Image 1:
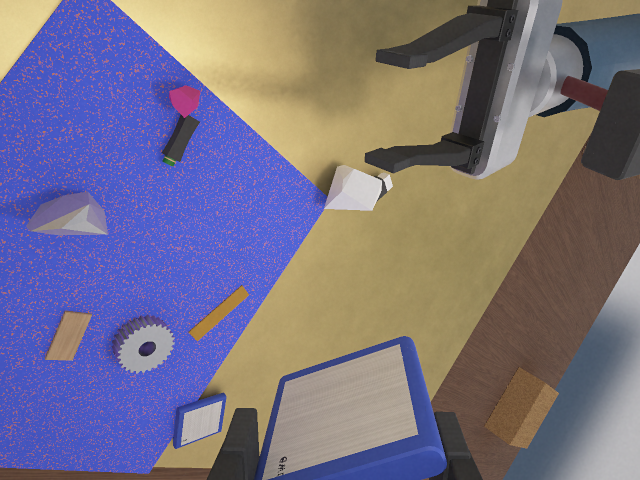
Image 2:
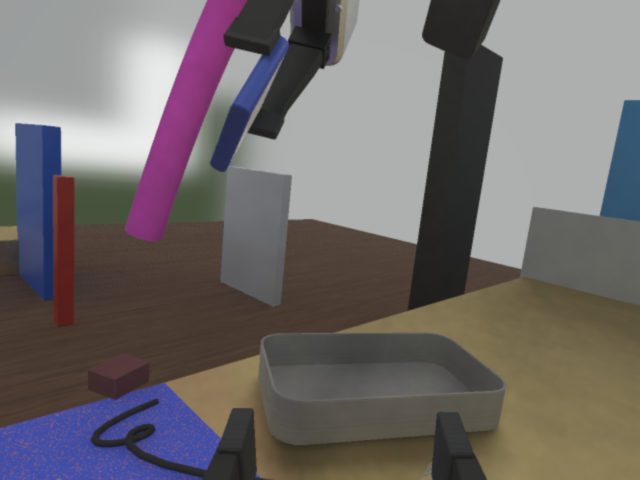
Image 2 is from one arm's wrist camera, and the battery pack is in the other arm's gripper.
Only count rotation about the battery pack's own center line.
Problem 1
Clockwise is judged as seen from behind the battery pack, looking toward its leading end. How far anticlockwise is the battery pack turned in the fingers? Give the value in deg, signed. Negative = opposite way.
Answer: 22
